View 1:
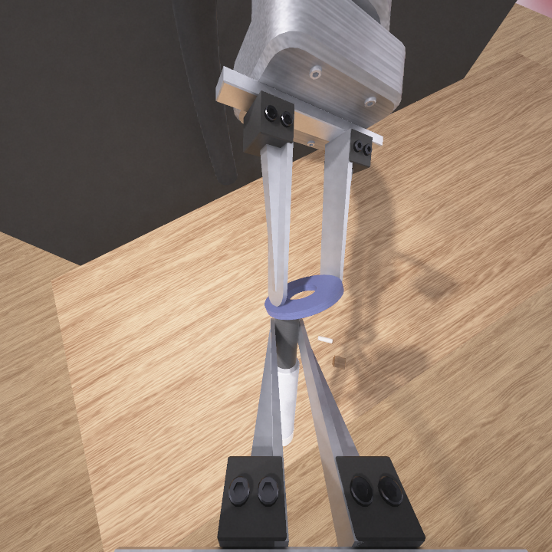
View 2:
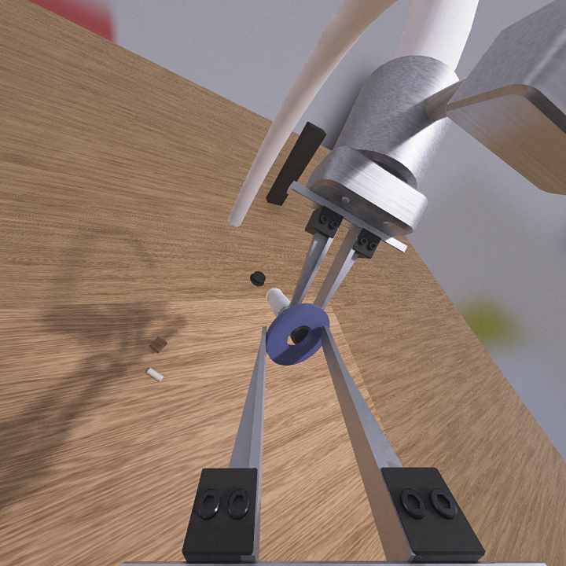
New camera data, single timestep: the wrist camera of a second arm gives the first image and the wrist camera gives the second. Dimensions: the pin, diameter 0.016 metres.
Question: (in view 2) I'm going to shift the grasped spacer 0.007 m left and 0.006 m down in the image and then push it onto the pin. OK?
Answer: No. That move goes the wrong way. Swing the grasped spacer's rear end 15° left and 15° up in the image, pivoting on its leading end. Move the grasped spacer 0.007 m right and 0.006 m down in the image. Then slide it straight on.
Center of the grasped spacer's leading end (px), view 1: [303, 297]
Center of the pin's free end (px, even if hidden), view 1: [287, 307]
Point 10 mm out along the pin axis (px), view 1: [288, 293]
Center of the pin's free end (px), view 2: [302, 336]
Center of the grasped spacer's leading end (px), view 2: [296, 333]
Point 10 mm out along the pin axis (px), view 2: [307, 342]
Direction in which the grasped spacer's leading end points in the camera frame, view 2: [-0.40, -0.41, 0.82]
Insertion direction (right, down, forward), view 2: [-0.15, -0.17, 0.97]
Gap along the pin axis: 0.009 m
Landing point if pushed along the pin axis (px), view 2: [293, 328]
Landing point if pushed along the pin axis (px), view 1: [302, 310]
